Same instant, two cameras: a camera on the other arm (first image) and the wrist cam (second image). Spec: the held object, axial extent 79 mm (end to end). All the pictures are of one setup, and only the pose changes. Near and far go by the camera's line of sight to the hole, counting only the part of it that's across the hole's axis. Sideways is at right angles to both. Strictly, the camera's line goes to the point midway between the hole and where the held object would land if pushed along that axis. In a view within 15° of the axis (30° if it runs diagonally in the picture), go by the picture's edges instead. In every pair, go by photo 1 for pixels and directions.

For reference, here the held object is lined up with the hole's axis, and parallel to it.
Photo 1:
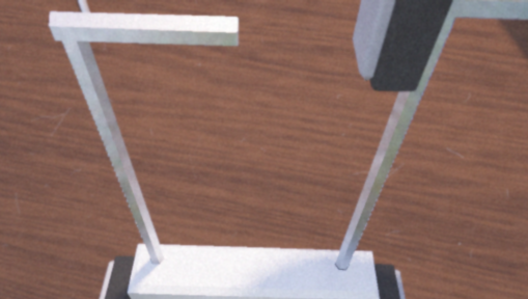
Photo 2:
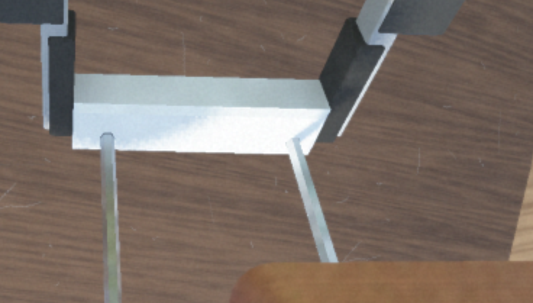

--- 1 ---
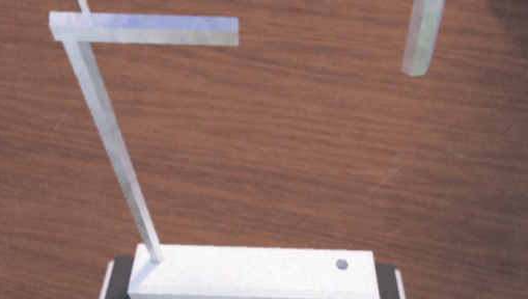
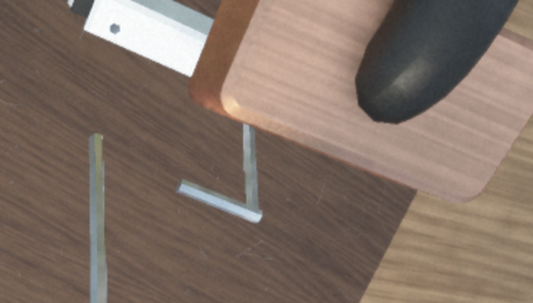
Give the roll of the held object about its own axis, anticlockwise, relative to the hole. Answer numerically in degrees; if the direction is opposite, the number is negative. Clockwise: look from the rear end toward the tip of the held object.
0.0
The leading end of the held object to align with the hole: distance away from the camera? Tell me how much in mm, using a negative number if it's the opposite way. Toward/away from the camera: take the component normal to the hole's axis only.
1.6
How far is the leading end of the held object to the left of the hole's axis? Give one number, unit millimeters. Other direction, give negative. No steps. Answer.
0.9
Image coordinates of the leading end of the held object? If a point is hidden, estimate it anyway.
(414,70)
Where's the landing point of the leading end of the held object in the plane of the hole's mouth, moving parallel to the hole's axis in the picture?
(337,267)
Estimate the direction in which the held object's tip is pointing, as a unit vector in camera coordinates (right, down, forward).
[0.14, 0.54, 0.83]

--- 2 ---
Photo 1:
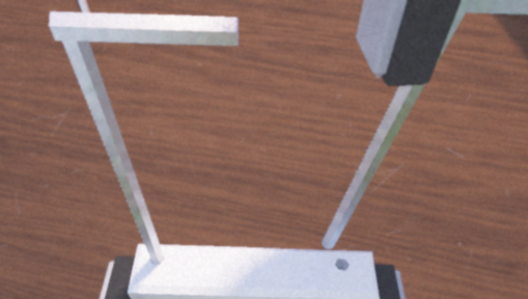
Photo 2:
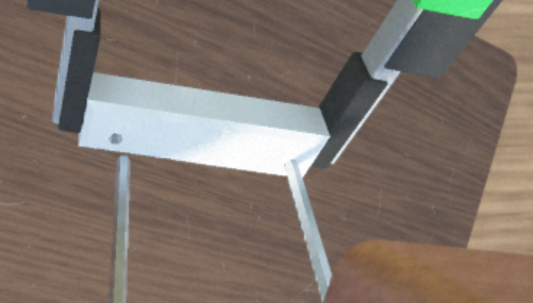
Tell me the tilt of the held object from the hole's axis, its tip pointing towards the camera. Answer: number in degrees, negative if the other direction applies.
-3.1
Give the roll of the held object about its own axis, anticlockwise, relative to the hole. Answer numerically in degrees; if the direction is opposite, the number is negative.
7.5
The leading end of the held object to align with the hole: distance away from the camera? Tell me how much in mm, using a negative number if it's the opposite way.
-5.0
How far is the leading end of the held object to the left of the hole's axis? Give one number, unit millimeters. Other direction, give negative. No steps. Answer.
6.3
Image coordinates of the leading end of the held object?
(327,243)
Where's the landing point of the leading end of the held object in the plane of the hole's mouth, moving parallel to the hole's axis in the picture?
(327,245)
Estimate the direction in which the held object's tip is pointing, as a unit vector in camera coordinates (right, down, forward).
[-0.09, 0.46, 0.88]
